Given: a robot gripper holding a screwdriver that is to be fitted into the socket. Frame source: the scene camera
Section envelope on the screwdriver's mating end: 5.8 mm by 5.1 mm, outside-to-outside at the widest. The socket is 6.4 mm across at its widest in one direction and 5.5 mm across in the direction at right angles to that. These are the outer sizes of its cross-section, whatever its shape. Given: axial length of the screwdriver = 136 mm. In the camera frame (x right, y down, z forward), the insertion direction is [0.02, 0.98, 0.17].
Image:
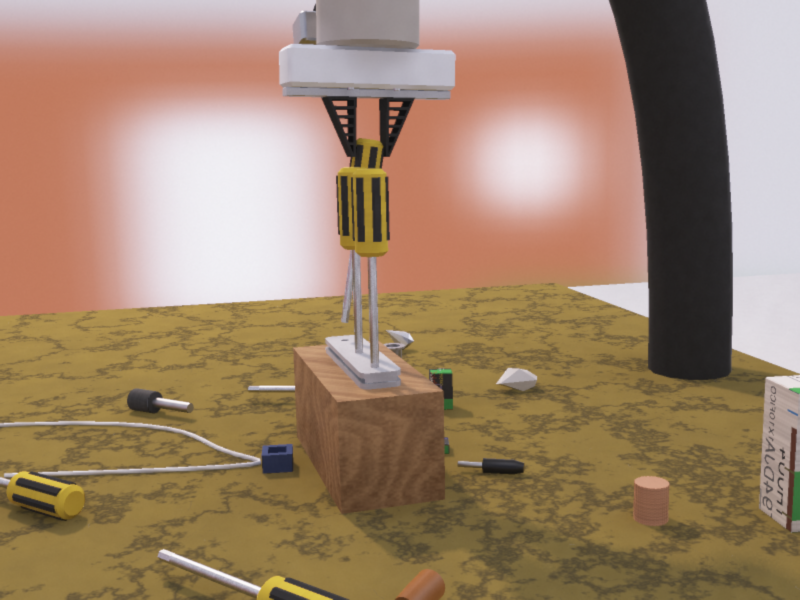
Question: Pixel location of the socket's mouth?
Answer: (345, 340)

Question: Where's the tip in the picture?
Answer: (344, 322)

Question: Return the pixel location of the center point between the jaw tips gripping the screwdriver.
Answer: (368, 157)

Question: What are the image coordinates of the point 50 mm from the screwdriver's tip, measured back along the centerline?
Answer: (353, 256)

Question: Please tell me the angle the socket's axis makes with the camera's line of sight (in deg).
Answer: 78 degrees

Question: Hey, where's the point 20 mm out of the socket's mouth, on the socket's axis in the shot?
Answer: (344, 314)

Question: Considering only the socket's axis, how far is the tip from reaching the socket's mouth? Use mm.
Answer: 13.7 mm

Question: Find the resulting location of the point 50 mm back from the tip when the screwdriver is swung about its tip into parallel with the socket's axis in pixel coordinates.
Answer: (342, 255)

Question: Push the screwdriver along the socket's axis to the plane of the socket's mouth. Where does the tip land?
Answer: (345, 340)

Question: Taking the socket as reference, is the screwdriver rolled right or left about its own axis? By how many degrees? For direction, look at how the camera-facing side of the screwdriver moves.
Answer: Hard to tell from this view: probably between 24 degrees left and 36 degrees right. I'd look again from closer, or from another side.

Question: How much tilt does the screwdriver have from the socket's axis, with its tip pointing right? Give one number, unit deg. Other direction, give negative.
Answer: -10

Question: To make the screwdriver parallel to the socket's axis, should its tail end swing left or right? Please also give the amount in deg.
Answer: Left, 10 degrees

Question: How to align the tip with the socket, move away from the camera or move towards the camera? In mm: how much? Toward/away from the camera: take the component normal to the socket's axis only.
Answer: Can't tell exactly from this view: probably between 11.0 mm towards and 4.0 mm away. A closer look or another angle would help.
